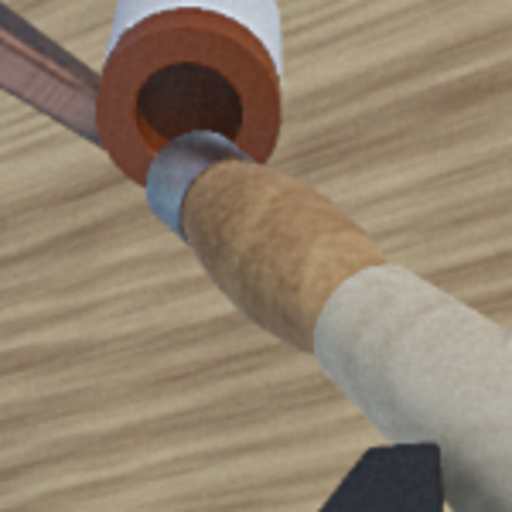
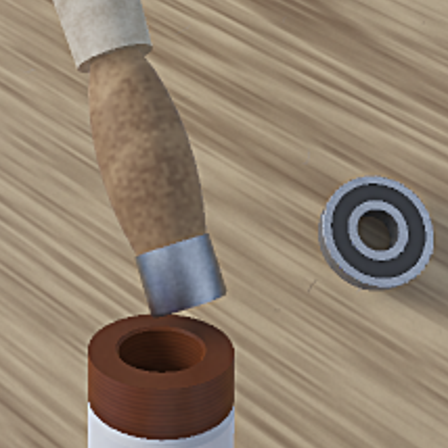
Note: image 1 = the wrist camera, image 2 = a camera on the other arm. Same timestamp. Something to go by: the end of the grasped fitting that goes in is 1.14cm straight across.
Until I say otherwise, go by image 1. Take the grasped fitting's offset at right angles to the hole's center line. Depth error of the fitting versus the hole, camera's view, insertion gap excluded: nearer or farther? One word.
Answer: farther
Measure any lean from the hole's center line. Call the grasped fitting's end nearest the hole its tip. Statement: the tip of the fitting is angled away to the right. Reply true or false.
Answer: false
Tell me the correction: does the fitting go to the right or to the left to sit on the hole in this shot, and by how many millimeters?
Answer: To the left, 1 millimeter
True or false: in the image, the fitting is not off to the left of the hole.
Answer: True
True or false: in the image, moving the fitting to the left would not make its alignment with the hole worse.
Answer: True
